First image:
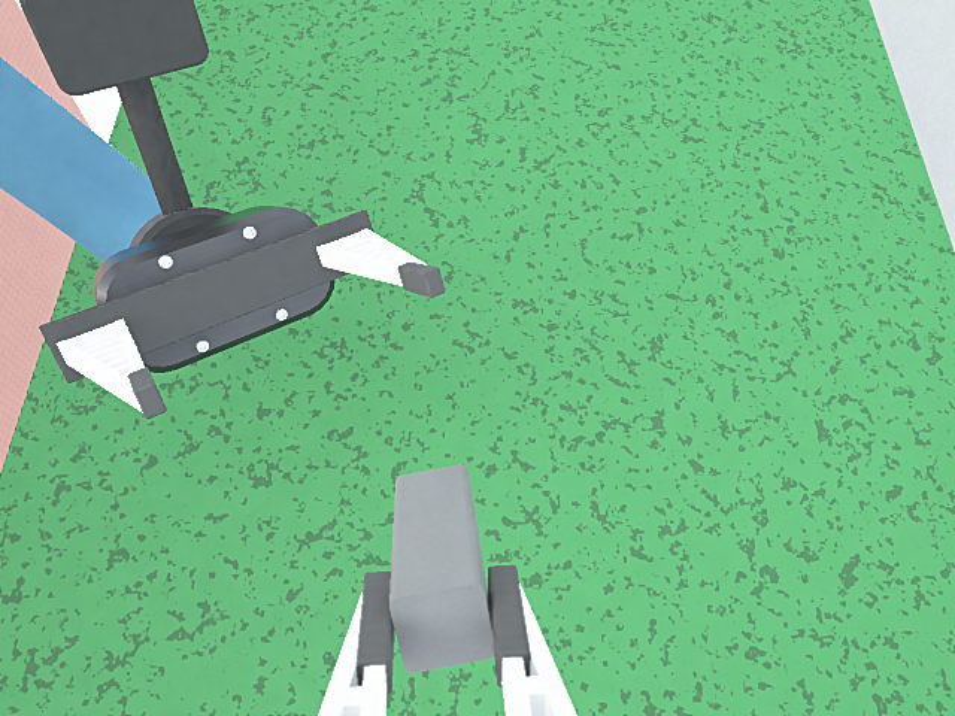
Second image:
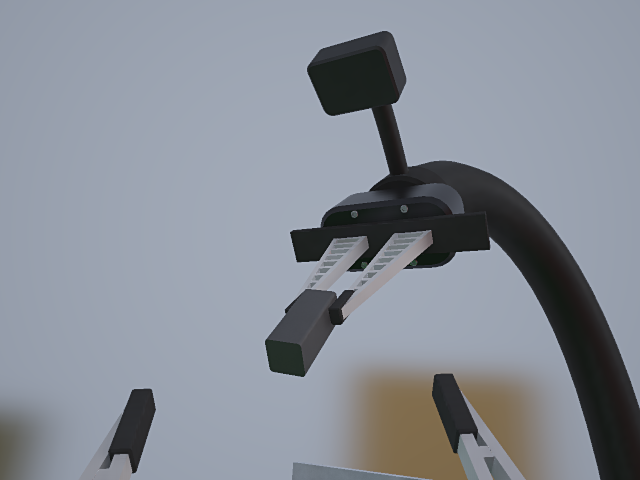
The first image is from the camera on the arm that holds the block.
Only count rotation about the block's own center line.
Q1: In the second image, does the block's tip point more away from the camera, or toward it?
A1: Toward
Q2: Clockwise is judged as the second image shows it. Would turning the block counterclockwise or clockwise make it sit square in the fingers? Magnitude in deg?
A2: 8° counterclockwise
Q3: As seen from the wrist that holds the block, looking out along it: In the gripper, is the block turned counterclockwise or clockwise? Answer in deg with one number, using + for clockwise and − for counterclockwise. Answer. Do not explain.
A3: -8
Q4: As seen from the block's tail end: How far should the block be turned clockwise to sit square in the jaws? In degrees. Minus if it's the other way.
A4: +8
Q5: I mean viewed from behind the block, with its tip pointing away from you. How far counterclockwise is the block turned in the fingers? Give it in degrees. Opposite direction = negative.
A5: +8
